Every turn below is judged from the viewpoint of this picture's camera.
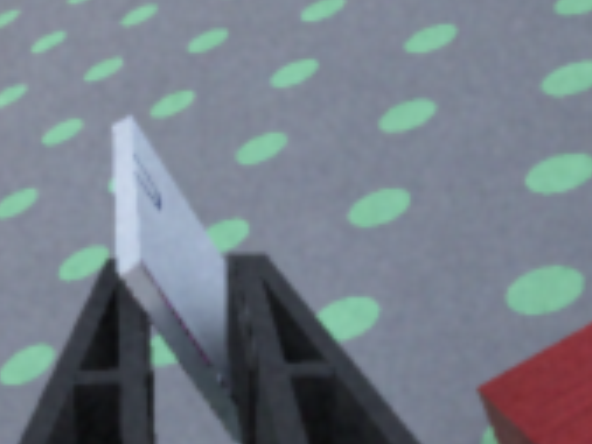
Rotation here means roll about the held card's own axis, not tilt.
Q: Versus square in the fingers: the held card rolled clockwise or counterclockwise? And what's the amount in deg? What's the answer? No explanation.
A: Counterclockwise, 29 degrees
